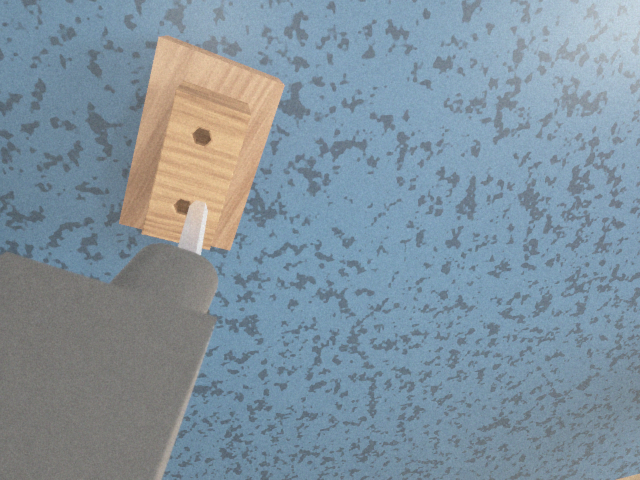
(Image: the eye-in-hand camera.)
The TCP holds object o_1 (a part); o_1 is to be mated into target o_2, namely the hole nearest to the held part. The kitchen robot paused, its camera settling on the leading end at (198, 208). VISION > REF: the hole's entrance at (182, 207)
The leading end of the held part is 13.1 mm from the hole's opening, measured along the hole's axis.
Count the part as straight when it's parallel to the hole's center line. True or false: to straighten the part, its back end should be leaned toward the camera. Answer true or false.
false
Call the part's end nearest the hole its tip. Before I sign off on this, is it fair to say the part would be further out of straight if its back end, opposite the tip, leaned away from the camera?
No
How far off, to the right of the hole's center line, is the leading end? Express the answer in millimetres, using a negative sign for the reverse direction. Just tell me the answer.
5.2
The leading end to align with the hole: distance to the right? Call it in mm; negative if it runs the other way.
-5.2
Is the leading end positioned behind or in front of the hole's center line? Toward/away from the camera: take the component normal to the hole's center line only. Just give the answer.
in front
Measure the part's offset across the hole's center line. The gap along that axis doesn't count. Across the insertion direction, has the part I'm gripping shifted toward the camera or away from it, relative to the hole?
It has shifted toward the camera.
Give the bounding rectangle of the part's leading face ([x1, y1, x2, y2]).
[189, 199, 207, 216]
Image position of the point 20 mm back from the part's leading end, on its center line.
(193, 232)
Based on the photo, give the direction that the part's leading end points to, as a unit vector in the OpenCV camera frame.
[-0.17, -0.41, 0.90]
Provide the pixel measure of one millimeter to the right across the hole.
2.9
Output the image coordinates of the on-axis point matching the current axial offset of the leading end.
(178, 222)
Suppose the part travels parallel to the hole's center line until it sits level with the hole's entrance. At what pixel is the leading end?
(201, 194)
